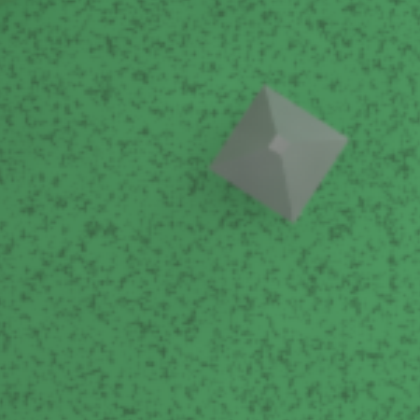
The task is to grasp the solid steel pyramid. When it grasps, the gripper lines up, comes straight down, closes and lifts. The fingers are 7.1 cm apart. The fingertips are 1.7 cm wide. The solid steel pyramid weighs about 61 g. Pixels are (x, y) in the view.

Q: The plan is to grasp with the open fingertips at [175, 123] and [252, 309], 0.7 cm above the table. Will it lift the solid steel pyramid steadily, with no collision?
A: No.
